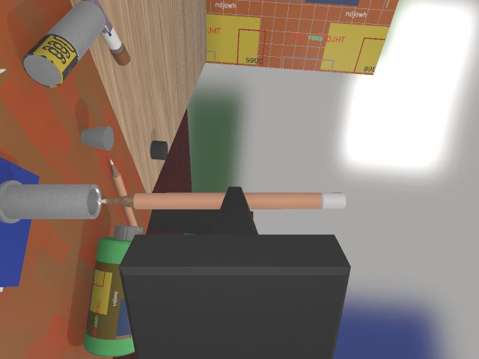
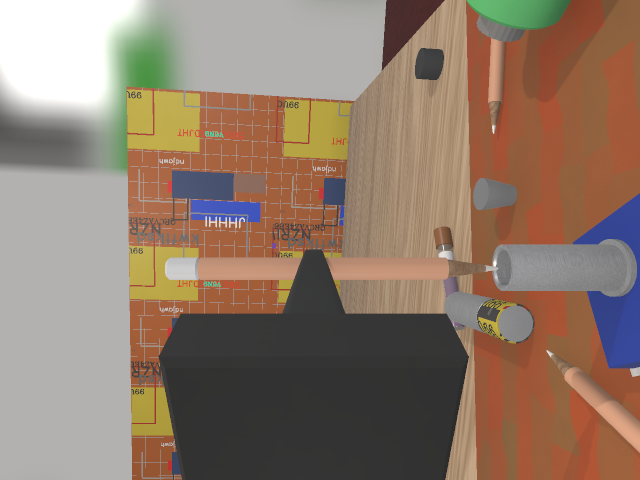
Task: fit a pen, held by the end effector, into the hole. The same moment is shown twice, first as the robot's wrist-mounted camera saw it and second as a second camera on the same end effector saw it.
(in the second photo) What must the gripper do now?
It's lined up and straight, so guide it straight in.
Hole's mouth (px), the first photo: (94, 201)
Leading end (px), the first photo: (97, 201)
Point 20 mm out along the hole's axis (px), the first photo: (134, 201)
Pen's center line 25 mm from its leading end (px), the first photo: (147, 201)
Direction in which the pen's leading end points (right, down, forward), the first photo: [-1.00, 0.00, 0.00]
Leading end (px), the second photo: (497, 268)
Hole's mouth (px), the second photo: (501, 267)
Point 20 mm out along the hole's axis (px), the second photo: (447, 267)
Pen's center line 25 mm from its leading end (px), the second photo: (429, 268)
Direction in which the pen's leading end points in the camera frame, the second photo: [1.00, 0.00, 0.00]
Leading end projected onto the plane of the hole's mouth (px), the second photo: (501, 268)
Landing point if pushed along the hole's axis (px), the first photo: (94, 201)
